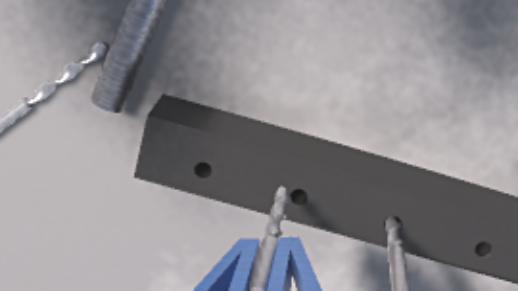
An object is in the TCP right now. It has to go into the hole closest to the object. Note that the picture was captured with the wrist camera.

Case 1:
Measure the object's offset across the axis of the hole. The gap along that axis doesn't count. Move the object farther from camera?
Yes
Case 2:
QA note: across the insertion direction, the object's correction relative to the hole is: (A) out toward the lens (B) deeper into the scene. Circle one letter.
B
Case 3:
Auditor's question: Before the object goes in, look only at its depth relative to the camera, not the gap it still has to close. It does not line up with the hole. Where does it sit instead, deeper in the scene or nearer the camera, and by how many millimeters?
Nearer the camera, 4.1 mm
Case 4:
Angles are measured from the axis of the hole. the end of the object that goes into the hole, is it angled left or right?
right
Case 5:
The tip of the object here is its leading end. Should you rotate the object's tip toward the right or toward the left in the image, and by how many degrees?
Toward the left, 2°
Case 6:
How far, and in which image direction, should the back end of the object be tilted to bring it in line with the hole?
2° to the right
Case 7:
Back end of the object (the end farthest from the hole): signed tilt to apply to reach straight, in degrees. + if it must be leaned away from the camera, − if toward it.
2°
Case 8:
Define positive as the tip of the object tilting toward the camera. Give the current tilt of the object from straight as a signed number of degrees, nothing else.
-2
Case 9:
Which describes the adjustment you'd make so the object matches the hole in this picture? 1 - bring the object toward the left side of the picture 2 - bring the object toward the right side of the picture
2
